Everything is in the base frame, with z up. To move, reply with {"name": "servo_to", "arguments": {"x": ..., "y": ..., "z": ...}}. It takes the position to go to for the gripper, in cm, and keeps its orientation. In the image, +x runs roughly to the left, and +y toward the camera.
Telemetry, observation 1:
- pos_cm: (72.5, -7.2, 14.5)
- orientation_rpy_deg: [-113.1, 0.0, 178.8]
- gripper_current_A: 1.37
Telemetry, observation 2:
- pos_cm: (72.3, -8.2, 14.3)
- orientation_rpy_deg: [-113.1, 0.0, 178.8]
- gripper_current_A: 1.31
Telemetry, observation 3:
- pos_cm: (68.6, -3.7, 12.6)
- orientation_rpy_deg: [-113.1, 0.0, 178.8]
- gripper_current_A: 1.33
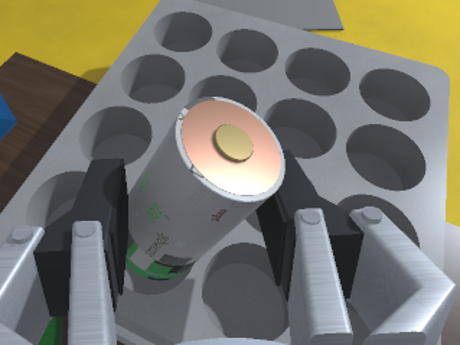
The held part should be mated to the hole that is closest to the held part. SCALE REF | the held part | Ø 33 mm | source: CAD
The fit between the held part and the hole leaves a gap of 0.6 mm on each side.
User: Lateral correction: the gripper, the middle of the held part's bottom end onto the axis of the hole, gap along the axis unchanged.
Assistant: {"name": "servo_to", "arguments": {"x": 68.8, "y": -3.6, "z": 12.6}}
